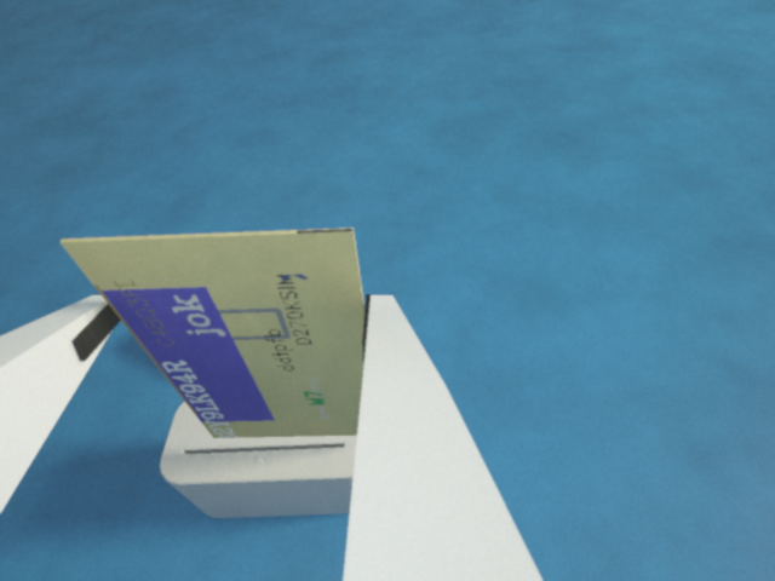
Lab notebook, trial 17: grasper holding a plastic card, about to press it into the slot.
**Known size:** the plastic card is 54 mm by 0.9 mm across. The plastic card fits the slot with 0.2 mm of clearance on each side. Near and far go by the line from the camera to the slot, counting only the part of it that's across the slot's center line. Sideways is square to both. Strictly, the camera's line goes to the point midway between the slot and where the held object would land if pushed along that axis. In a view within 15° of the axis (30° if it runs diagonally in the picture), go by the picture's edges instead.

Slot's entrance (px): (262, 448)
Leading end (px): (297, 435)
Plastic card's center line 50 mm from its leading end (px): (256, 346)
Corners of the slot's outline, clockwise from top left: (185, 450), (340, 443), (340, 446), (184, 453)
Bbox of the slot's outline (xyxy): [184, 443, 340, 453]
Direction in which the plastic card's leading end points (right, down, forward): [0.05, 0.66, 0.75]
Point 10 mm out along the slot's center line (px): (253, 435)
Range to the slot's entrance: 17.0 cm
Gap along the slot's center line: 7 mm
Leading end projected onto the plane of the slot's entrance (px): (302, 445)

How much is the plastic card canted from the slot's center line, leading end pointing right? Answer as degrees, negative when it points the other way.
-1

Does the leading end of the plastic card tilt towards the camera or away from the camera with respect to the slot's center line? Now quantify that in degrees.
Away, 1°
